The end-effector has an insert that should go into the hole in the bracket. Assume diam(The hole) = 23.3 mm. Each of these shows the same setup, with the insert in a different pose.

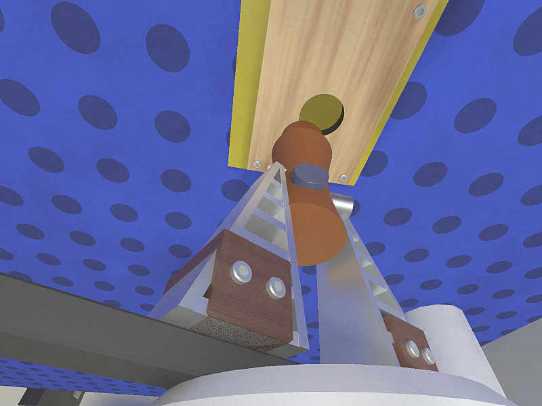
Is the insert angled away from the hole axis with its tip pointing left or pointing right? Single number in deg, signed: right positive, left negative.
3
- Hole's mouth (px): x=321, y=116
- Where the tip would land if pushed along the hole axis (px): x=301, y=137
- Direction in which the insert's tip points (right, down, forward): [0.09, -0.62, 0.78]

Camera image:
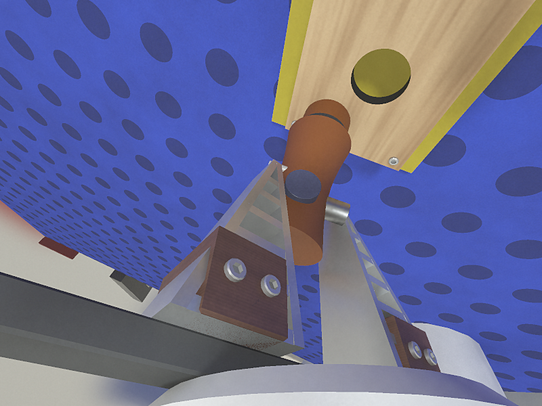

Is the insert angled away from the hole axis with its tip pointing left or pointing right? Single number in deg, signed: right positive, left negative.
-2
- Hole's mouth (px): x=379, y=78
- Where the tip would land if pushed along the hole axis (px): x=327, y=118
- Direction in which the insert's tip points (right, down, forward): [0.34, -0.77, 0.54]

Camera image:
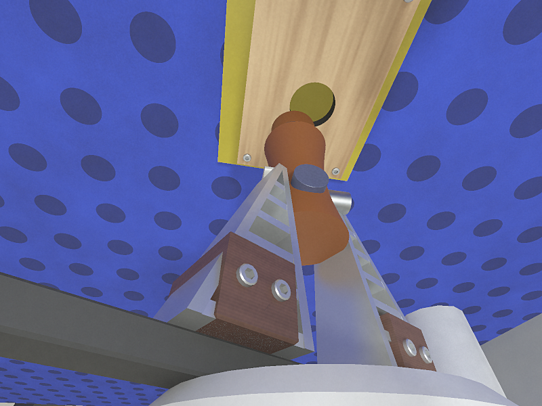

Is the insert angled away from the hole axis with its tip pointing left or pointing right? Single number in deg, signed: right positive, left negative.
1
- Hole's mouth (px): x=312, y=106
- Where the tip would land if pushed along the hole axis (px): x=292, y=127
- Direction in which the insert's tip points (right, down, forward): [0.01, -0.70, 0.71]

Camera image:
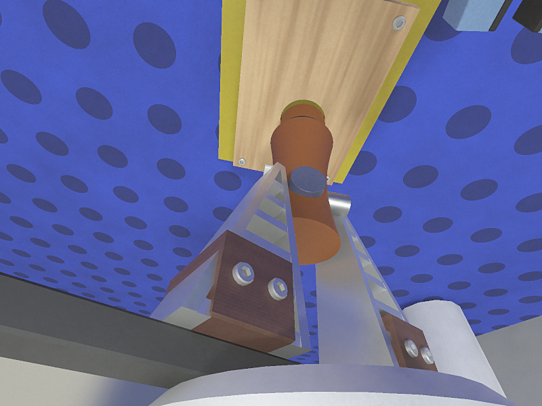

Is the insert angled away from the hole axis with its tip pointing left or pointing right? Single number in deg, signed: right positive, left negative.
0
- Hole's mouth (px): x=302, y=120
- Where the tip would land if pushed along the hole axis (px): x=302, y=120
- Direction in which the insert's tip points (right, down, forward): [0.11, -0.75, 0.65]

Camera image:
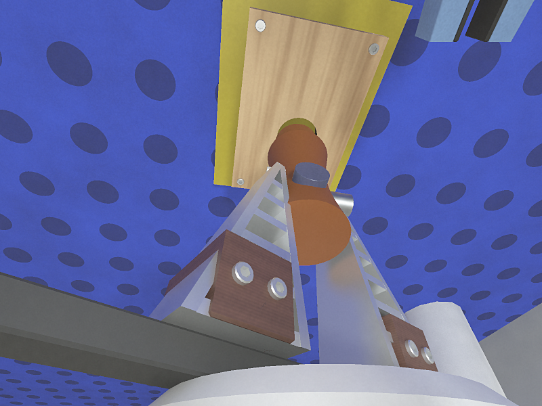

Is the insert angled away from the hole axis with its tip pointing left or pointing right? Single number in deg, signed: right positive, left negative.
3
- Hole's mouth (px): x=296, y=137
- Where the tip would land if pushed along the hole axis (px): x=294, y=135
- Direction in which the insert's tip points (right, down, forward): [0.03, -0.59, 0.80]
